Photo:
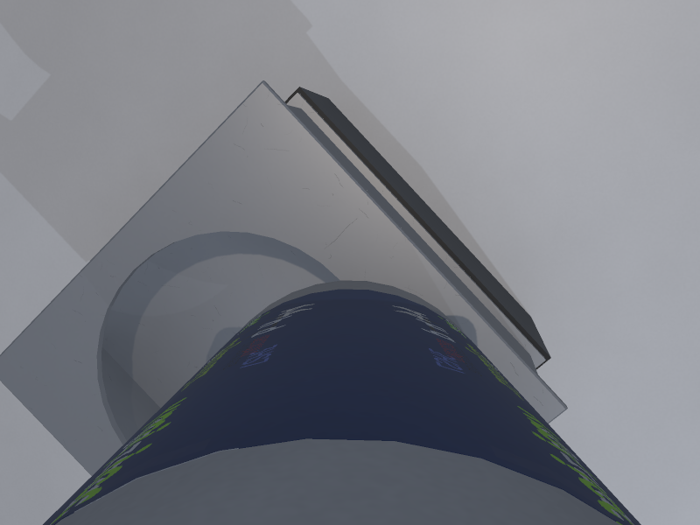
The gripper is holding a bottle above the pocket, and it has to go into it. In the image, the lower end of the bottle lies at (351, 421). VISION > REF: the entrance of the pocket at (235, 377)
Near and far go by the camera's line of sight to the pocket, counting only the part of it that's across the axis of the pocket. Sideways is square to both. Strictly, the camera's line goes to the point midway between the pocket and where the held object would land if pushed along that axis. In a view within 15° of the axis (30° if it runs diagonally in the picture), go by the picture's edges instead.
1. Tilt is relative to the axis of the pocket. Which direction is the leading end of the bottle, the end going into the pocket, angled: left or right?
left
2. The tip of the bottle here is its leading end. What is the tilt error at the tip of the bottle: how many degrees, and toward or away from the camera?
9° away from the camera
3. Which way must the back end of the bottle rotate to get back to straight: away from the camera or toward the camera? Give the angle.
Away from the camera, 9°
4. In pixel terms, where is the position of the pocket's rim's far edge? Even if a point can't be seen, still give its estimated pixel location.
(169, 490)
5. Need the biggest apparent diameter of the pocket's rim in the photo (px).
294 px
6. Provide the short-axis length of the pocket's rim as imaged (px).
271 px
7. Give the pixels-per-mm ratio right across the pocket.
4.5
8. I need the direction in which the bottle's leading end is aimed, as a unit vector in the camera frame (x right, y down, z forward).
[0.01, -0.07, 1.00]
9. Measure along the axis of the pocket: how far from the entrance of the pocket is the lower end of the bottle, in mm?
6.0 mm
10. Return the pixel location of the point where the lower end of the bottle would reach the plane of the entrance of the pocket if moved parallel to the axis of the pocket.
(354, 410)
